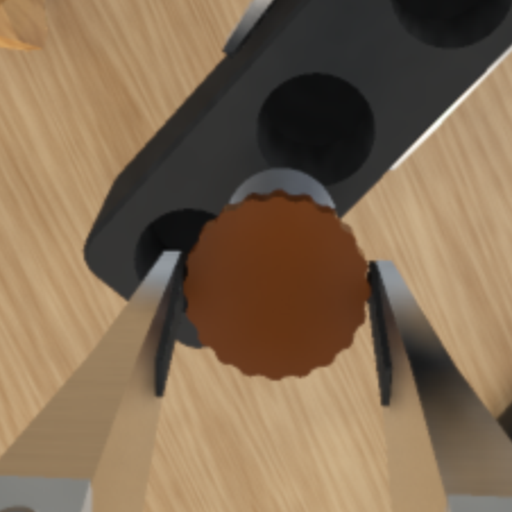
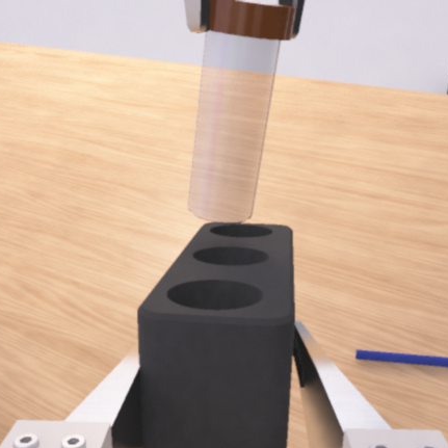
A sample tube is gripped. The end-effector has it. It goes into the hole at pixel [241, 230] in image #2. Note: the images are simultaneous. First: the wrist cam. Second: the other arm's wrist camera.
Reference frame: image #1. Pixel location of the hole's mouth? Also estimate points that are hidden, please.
(191, 262)
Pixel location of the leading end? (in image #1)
(281, 223)
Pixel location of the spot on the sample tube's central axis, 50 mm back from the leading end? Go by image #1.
(278, 270)
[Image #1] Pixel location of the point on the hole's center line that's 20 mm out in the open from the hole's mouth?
(181, 300)
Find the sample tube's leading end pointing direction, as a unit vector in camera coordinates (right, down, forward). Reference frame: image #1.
[0.02, -0.14, 0.99]
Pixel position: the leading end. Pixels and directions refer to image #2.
(219, 212)
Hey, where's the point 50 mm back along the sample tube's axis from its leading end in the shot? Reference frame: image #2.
(240, 58)
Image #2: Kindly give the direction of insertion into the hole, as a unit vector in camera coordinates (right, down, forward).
[-0.01, 0.95, 0.32]
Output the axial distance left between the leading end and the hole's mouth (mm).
11 mm
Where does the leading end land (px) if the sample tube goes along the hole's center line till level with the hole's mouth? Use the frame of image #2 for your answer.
(219, 243)
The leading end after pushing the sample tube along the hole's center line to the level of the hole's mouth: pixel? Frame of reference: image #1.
(282, 204)
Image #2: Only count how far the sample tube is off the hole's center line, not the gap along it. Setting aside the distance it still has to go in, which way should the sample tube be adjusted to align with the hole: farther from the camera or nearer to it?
Farther
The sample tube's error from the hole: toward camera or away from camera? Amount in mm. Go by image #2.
Toward camera, 23 mm.
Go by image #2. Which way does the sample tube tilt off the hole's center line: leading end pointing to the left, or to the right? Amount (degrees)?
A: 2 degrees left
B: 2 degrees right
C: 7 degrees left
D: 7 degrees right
C
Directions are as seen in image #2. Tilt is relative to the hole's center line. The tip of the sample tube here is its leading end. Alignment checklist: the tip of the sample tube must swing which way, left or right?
right
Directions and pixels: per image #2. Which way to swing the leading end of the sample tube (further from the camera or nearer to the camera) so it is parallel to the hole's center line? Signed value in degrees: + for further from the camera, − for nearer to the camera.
-11
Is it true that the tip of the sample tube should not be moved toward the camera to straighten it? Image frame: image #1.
No
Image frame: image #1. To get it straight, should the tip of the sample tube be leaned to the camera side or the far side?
Lean it 12° to the camera side.
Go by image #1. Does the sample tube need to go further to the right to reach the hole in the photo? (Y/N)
N
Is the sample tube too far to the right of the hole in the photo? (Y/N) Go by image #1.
Y
